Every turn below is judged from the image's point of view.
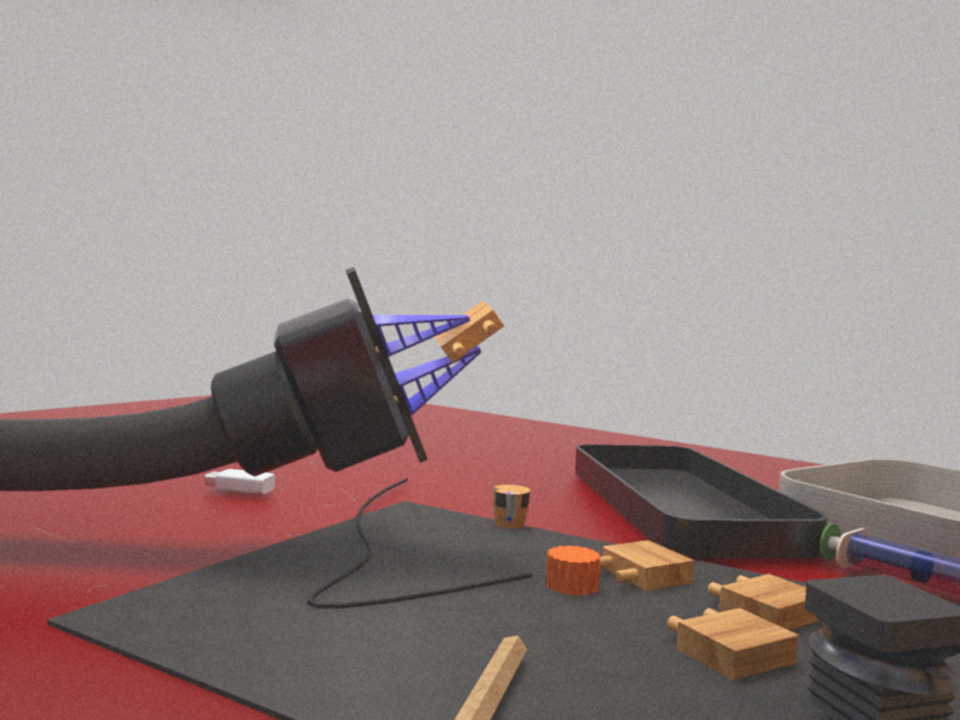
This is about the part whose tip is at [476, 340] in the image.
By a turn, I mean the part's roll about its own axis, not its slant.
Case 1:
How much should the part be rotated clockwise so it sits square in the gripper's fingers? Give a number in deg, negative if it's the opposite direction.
15
